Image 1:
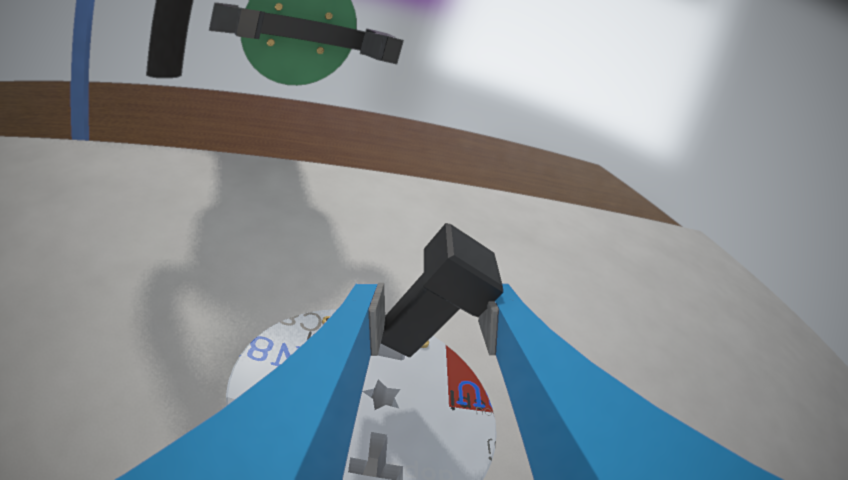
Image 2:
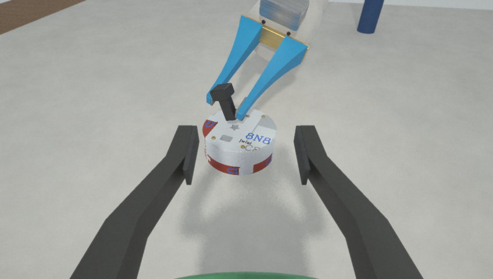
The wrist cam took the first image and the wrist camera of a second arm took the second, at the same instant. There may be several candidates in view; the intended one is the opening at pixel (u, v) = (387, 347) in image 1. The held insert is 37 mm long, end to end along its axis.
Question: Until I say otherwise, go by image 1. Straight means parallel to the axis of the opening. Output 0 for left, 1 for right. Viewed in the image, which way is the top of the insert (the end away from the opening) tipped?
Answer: 1
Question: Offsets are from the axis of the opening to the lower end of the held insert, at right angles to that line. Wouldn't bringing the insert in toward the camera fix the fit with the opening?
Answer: No
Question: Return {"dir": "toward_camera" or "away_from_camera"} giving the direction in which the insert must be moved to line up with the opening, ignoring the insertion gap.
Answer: {"dir": "away_from_camera"}
